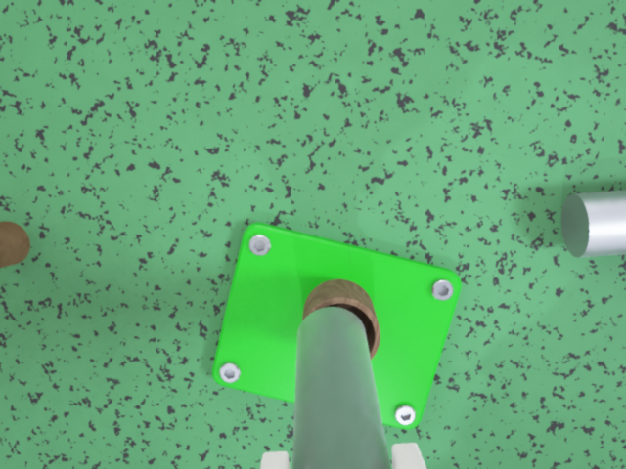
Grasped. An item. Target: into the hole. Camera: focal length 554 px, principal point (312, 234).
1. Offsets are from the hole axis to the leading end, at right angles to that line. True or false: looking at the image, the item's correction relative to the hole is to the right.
True
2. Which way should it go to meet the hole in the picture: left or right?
Right
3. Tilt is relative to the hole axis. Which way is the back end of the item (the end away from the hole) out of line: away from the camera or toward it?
Away from the camera
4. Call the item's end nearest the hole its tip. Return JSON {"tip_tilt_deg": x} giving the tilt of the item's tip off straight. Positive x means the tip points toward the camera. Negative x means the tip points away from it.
{"tip_tilt_deg": 11}
